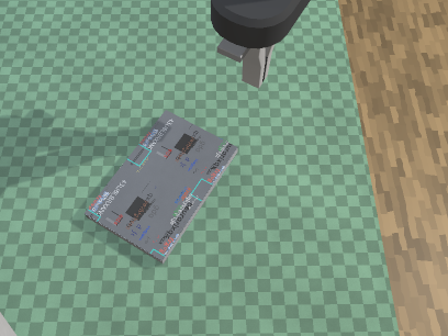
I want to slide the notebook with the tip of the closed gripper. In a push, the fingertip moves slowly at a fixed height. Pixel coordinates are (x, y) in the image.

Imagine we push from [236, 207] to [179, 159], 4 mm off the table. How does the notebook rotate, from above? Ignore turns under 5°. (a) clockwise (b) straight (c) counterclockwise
c
